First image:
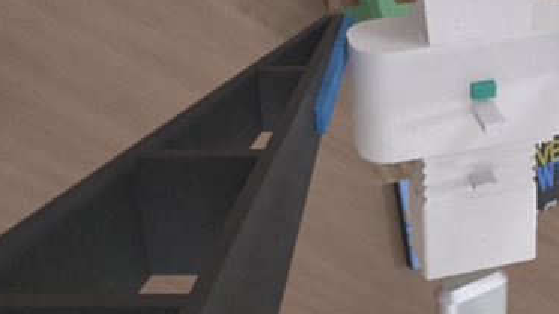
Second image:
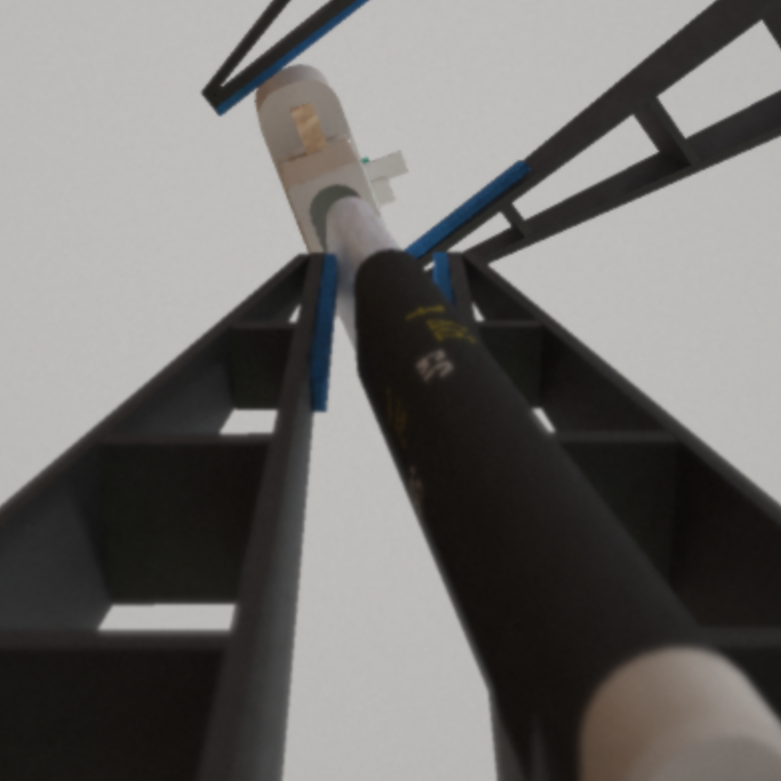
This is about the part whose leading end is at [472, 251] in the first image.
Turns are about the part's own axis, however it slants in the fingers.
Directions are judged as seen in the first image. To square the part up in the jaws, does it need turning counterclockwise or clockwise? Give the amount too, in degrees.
clockwise, 17°
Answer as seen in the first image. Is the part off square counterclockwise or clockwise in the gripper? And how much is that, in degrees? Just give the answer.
counterclockwise, 17°
